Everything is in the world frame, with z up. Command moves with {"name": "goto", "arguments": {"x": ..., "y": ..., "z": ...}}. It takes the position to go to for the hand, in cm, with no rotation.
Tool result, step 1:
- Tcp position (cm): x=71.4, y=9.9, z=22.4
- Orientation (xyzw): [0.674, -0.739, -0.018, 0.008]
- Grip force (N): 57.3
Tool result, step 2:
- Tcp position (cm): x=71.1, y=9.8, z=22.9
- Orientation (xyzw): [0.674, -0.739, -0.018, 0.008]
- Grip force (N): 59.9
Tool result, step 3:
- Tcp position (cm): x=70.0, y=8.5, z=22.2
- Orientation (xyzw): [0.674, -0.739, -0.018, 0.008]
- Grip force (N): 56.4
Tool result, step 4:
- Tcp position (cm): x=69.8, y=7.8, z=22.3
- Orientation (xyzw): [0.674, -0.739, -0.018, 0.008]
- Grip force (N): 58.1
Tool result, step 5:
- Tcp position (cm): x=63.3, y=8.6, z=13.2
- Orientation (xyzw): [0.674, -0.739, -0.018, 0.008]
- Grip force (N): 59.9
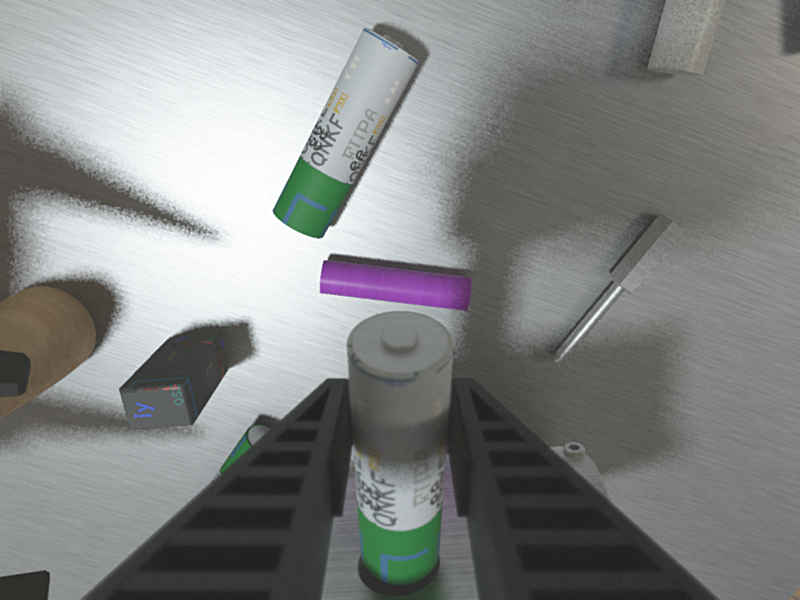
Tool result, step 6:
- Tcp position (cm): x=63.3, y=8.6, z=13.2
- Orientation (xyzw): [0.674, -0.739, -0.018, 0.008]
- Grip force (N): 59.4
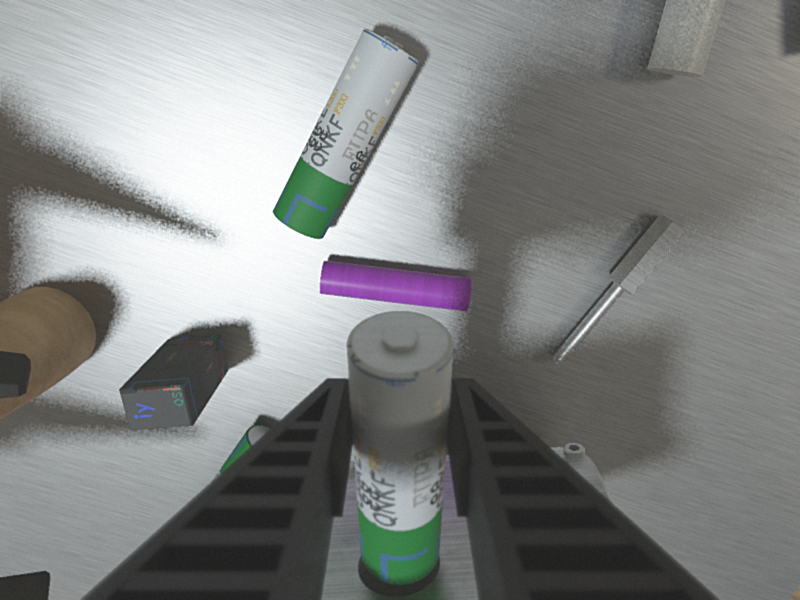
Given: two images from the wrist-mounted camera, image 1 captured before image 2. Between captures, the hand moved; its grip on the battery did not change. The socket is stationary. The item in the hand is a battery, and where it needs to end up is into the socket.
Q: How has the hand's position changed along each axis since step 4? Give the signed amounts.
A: x=-6.5, y=0.8, z=-9.1
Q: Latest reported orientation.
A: [0.674, -0.739, -0.018, 0.008]
